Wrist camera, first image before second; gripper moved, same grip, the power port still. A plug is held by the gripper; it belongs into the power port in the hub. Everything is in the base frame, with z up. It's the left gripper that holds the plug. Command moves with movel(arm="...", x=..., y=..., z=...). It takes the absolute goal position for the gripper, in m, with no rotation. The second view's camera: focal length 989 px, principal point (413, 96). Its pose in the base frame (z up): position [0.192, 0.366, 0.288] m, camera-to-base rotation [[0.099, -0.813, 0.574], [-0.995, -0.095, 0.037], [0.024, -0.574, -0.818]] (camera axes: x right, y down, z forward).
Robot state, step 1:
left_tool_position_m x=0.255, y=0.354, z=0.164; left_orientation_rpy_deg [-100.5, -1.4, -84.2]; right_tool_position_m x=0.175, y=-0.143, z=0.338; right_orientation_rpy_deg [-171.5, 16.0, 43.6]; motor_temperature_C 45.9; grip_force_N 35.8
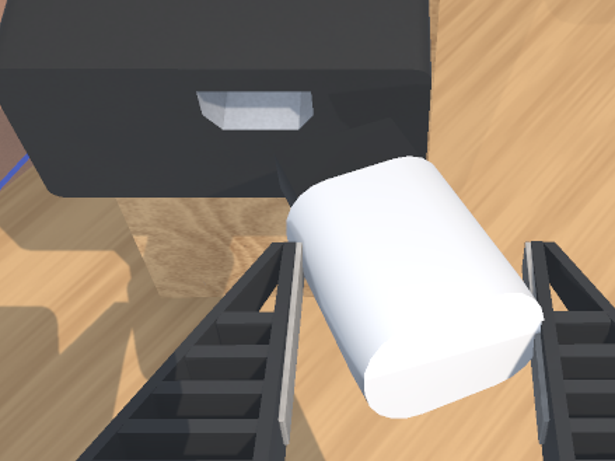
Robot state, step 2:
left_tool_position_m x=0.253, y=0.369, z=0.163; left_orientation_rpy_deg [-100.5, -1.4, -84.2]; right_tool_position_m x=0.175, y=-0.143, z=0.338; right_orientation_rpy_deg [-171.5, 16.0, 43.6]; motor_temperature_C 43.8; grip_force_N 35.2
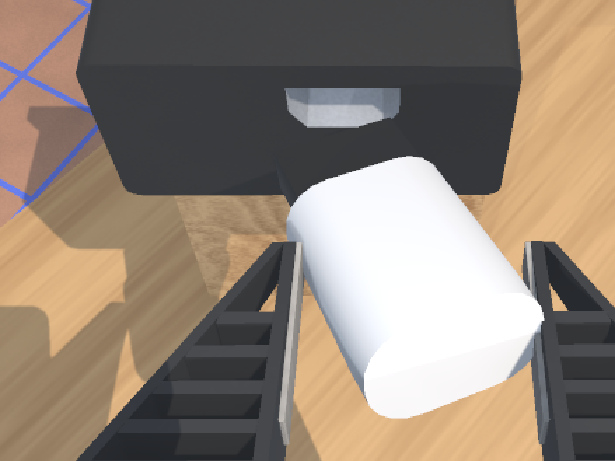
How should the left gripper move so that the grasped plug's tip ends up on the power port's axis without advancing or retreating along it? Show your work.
Now at x=0.253, y=0.369, z=0.163
Move by x=0.000, y=0.000, z=-0.008
x: 0.253 + 0.000 = 0.253
y: 0.369 + 0.000 = 0.369
z: 0.163 - 0.008 = 0.155
So: movel(arm="left", x=0.253, y=0.369, z=0.155)
